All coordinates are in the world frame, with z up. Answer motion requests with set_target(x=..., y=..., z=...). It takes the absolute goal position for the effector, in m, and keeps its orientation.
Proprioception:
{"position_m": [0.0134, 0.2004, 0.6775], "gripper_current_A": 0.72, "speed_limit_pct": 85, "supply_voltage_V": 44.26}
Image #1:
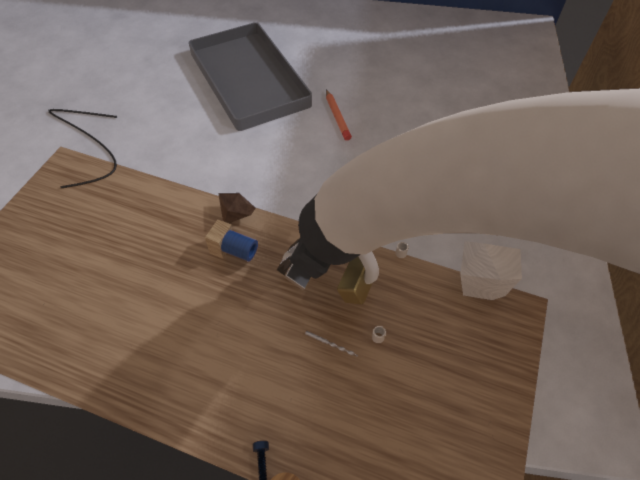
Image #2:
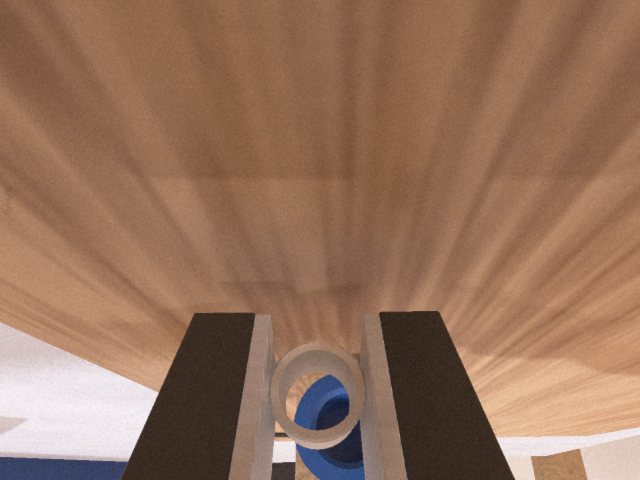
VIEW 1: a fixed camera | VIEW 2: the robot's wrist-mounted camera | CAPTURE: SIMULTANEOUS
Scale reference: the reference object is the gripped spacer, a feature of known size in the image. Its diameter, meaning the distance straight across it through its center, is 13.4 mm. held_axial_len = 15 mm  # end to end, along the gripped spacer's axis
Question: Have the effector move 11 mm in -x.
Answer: set_target(x=0.0024, y=0.2004, z=0.6775)
